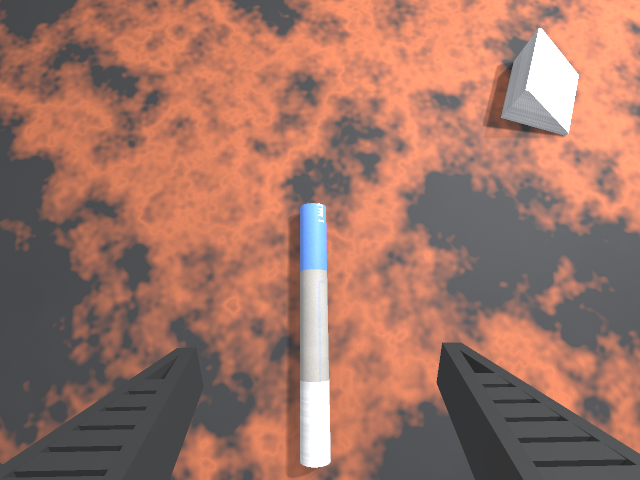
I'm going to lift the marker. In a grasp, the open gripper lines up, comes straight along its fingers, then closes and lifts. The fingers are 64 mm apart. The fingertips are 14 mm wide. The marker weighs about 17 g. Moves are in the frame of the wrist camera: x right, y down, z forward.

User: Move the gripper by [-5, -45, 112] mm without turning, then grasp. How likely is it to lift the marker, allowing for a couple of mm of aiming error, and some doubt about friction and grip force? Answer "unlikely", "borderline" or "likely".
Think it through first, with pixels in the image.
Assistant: Open fingertips: [258, 221] and [365, 220]
Their height above the table: 13 mm
Way in: clear.
The fingers overlap it by 9 mm from their tips.
Width at the pads: 15 mm
Once gripped, the pads press on it about 5° from head-on.
Weight: about 17 g
Center of mass: [314, 324]
The pads can hold that.
Answer: likely

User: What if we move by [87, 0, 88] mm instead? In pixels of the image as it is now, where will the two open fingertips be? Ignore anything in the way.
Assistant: [423, 304] and [544, 302]

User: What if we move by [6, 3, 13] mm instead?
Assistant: [233, 362] and [442, 358]

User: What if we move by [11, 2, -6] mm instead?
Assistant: [234, 385] and [491, 380]

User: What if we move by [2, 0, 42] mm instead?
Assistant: [242, 326] and [405, 323]
